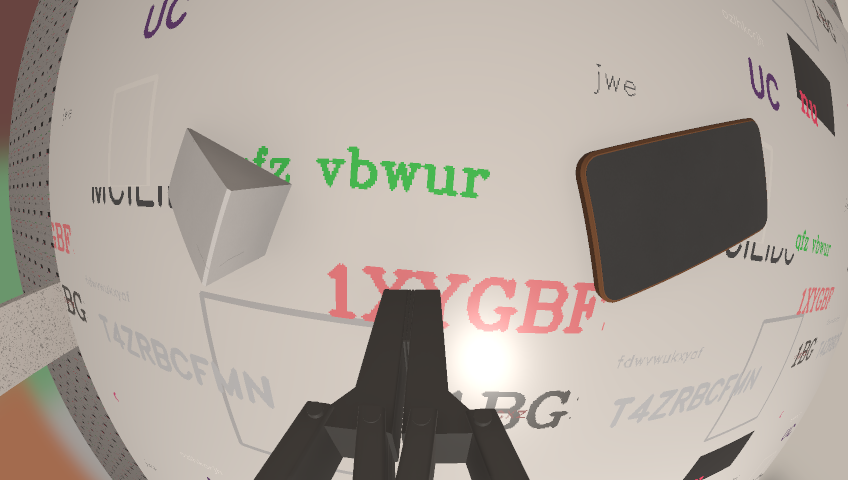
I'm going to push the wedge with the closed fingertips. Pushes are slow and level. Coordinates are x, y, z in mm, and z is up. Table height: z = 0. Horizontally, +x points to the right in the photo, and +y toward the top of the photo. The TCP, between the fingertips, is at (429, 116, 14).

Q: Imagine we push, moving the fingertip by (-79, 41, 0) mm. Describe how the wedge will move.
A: It slides along with almost no turn.
